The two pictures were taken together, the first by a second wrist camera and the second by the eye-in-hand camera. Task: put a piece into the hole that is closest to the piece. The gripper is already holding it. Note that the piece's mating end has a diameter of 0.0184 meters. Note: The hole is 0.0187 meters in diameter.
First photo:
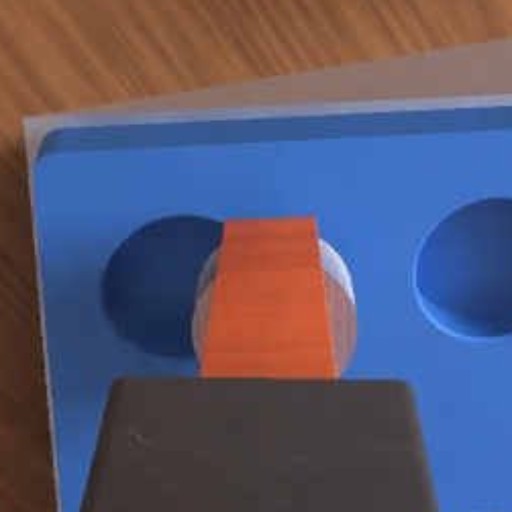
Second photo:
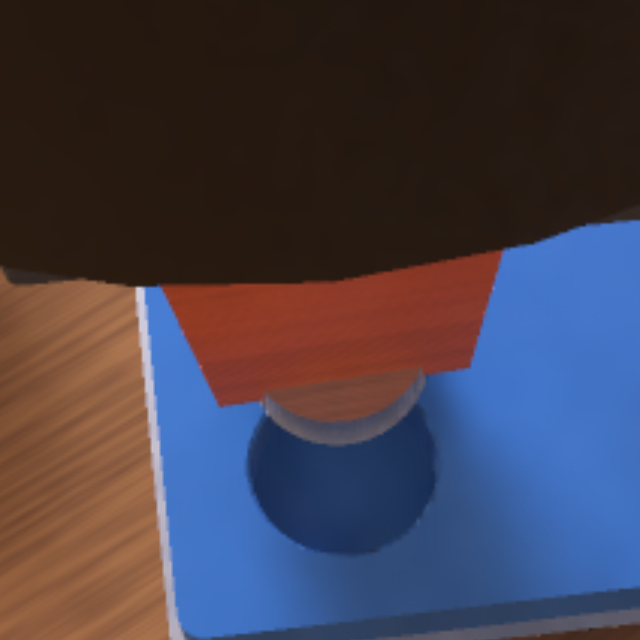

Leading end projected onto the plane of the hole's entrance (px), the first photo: (273, 290)
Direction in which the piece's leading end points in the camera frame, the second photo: [0.09, 0.10, 0.99]
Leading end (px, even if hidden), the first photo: (274, 294)
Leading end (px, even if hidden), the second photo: (338, 358)
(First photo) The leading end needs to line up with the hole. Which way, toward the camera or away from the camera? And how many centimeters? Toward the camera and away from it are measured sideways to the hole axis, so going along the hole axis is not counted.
Toward, 0.2 cm
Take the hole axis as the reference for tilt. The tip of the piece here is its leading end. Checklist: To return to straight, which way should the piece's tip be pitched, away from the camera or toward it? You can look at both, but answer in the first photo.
The tip should be pitched 2° toward the camera.
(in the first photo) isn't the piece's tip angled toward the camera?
no
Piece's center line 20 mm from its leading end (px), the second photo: (332, 286)
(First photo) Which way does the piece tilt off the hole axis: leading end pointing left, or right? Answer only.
Right
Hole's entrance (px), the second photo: (343, 463)
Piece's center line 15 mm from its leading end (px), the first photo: (274, 358)
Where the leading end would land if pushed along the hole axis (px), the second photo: (338, 362)
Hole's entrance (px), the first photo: (182, 290)
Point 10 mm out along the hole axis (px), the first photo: (184, 333)
